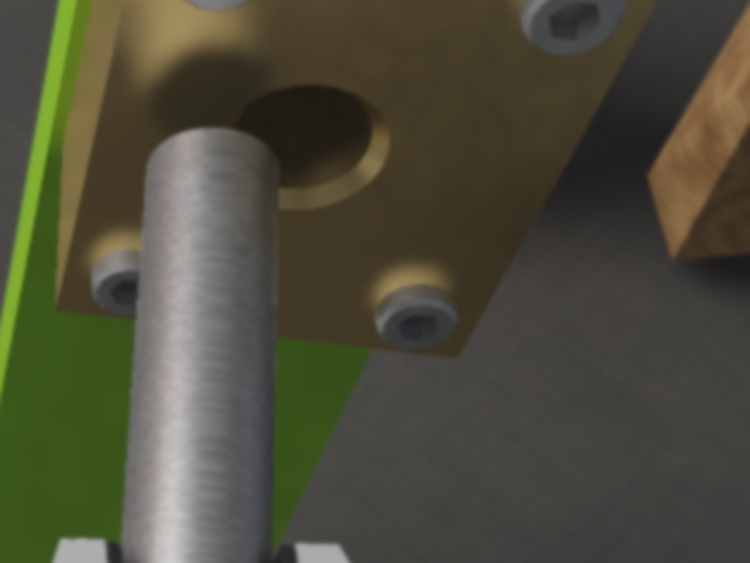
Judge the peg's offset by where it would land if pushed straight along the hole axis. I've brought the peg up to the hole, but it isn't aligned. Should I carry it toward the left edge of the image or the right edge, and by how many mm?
The right edge, 6.5 mm
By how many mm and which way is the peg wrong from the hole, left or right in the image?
6.5 mm left
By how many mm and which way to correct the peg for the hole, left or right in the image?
6.5 mm right
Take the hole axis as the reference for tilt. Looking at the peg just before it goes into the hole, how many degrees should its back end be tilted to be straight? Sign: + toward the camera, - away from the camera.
+6°
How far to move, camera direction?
2.3 mm away from the camera.
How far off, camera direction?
2.3 mm too close to the camera.
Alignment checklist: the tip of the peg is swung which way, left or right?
right
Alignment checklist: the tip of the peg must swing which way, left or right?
left
